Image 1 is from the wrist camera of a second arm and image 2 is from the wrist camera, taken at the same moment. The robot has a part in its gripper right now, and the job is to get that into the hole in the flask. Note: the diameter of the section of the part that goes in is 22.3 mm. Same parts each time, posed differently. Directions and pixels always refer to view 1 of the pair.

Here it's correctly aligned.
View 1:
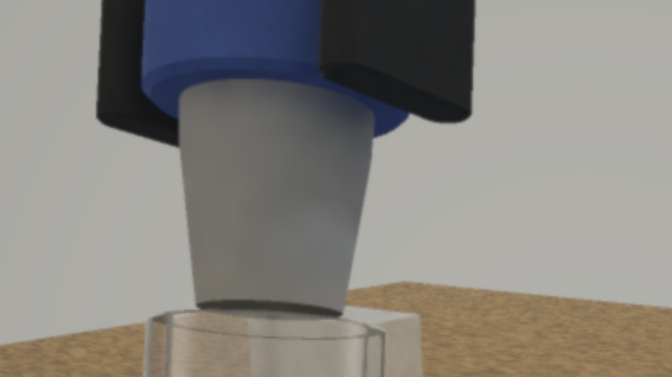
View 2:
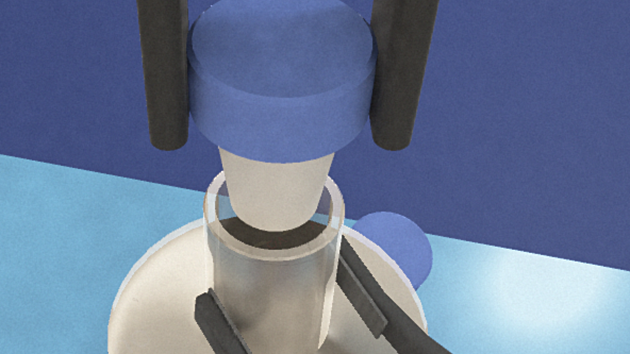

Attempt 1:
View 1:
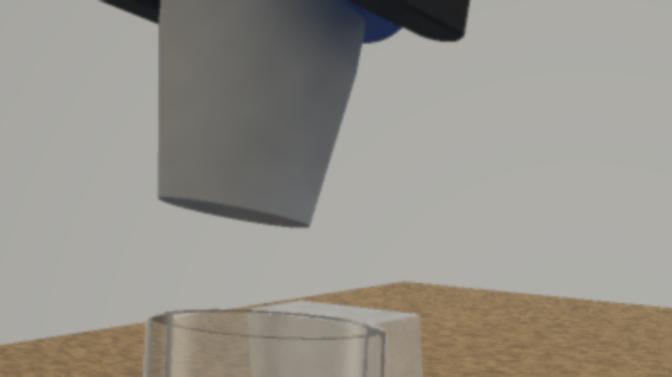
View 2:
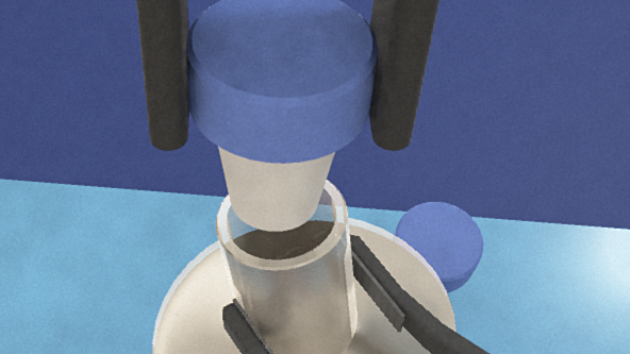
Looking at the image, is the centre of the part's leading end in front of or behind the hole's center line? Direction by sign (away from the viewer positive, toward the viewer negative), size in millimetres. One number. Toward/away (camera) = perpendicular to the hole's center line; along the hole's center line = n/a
-3.9

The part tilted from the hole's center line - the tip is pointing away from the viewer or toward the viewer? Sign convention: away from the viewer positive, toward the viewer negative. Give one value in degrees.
6
